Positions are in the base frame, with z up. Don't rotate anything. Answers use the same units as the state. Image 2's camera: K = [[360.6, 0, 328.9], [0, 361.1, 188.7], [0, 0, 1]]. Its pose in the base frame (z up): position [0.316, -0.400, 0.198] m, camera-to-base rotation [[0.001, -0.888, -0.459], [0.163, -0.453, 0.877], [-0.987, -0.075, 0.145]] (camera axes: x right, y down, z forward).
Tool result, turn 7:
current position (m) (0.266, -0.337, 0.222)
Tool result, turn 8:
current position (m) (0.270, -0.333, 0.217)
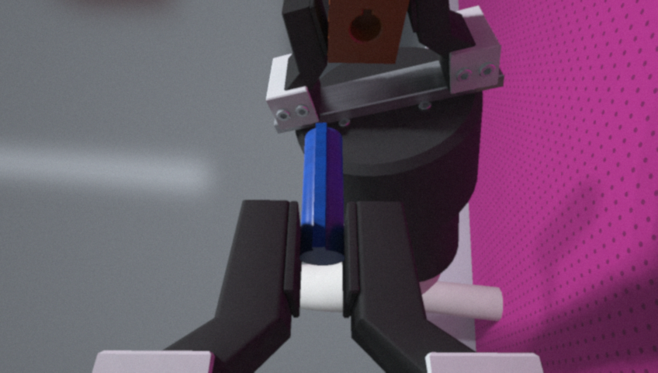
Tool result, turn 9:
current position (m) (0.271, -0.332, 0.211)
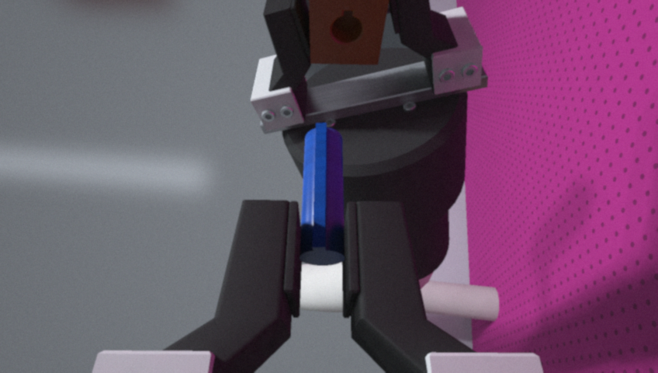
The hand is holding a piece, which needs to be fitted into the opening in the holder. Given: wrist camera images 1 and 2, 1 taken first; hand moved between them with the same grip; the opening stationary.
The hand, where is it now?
(0.271, -0.332, 0.211)

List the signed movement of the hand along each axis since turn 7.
(0.005, 0.005, -0.011)

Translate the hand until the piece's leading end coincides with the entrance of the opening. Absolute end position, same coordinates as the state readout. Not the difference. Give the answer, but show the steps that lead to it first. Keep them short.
Now at (0.271, -0.332, 0.211)
Move by (0.024, 0.039, -0.001)
x: 0.271 + 0.024 = 0.295
y: -0.332 + 0.039 = -0.293
z: 0.211 - 0.001 = 0.210
=> (0.295, -0.293, 0.210)

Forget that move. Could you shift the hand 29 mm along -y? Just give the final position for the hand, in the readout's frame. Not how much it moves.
(0.271, -0.361, 0.211)
